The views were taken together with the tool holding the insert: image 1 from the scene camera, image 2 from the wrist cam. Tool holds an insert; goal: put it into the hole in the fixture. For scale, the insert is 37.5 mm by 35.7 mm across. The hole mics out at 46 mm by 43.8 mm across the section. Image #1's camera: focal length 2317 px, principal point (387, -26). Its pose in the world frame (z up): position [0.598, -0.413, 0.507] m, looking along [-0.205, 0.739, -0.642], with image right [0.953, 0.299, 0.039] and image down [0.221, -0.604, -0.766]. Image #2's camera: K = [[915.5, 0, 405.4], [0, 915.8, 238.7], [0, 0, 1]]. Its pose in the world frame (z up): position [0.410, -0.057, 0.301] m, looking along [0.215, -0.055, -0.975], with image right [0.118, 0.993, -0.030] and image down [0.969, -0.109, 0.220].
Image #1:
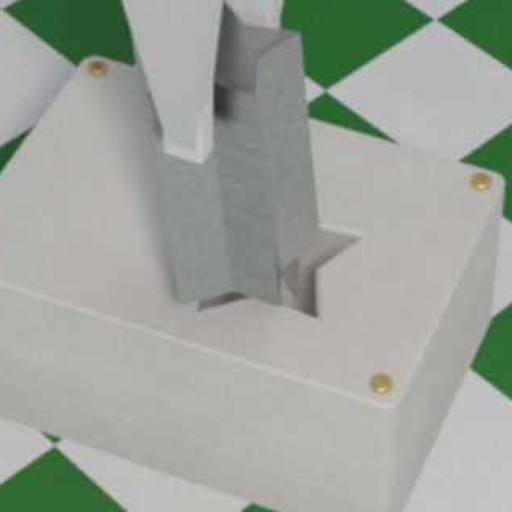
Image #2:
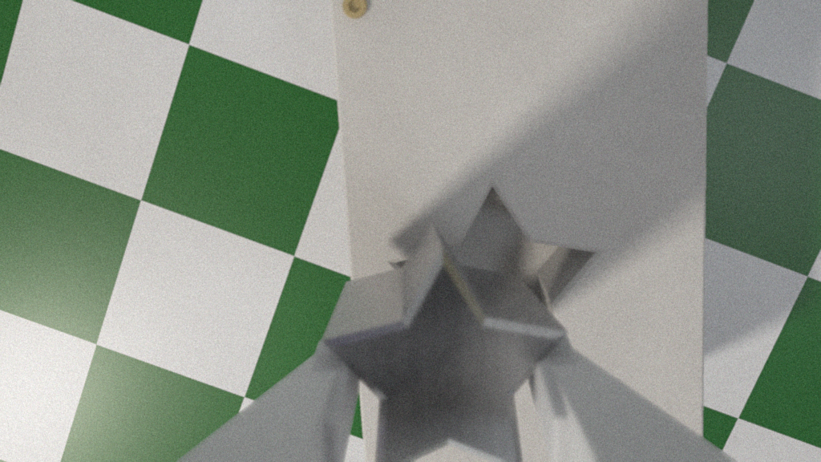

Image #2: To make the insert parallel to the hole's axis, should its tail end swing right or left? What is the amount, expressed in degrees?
Left, 3°
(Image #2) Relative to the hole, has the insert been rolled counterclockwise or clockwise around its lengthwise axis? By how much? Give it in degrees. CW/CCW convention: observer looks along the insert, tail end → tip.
Clockwise, 1°
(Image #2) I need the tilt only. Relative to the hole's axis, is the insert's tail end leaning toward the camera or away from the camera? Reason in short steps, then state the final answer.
If it were straight, the insert would be seen about 17° from end-on
It's seen about 10° from end-on
Its tail end leans 17 - 10 = 7° toward the camera, so its tip points away from the camera
Answer: Toward
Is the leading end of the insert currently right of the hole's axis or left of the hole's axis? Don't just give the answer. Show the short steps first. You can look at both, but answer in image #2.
Tip at (432, 305), hole at (496, 289)
Gap along the axis ≈ 10.4 mm
Pushed straight in, it lands at (432, 292)
Its miss has a component of 63.7 px left
Scale that way ≈ 4.33 px/mm
Offset = 63.7 / 4.33 = 14.7 mm
Answer: Left
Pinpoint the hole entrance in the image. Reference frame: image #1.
(264, 251)
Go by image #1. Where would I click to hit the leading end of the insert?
(239, 263)
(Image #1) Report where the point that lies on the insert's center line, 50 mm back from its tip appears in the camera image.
(217, 95)
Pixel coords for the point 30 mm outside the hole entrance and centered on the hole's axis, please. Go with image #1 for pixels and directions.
(265, 162)
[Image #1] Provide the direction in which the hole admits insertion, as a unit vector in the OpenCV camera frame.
[-0.04, 0.77, 0.64]
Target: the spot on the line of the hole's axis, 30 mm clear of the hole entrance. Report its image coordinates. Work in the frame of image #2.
(506, 331)
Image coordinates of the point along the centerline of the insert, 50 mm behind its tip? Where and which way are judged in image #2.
(442, 356)
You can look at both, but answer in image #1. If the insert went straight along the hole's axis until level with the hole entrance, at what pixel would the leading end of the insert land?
(239, 293)
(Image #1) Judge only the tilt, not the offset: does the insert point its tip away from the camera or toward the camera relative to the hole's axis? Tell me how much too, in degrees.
Toward, 5°
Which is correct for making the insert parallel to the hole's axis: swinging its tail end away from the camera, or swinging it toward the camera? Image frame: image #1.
Toward
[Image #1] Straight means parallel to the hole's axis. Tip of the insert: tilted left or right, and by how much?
Right by 5°
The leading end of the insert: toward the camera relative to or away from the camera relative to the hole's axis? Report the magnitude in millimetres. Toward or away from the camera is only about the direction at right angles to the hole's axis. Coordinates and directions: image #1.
Toward, 13.5 mm
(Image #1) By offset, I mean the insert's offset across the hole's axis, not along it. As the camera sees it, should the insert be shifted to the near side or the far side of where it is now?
the far side
